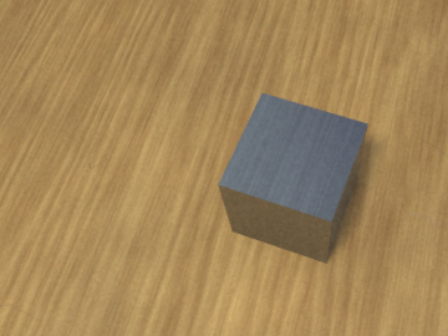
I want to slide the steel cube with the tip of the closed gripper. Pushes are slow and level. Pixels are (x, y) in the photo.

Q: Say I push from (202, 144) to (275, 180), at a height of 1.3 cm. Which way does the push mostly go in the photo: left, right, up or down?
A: right

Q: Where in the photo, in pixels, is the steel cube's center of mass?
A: (295, 181)

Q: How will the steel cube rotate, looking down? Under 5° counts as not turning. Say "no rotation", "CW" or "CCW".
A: no rotation
